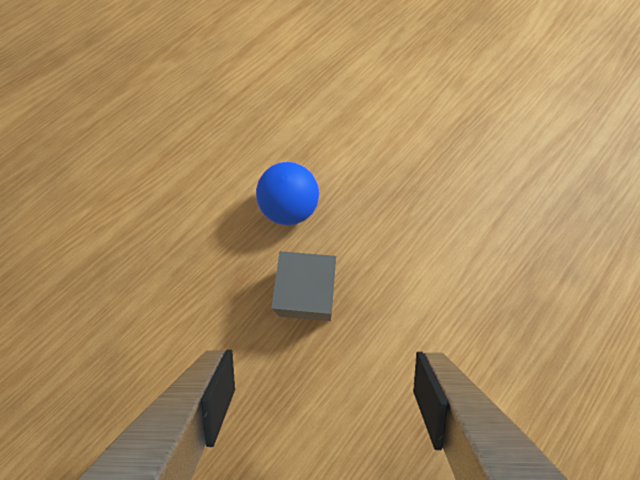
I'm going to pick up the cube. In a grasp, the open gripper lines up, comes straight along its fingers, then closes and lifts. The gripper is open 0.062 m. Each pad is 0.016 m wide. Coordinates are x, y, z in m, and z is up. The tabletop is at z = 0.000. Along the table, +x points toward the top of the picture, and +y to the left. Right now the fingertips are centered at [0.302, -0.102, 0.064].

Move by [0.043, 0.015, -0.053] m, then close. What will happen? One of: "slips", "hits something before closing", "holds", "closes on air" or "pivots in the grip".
holds

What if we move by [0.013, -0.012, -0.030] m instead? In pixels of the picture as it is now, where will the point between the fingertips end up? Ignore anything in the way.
[350, 338]

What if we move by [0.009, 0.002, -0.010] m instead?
[318, 343]

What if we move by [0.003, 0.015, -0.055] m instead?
[293, 363]

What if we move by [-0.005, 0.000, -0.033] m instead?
[324, 381]
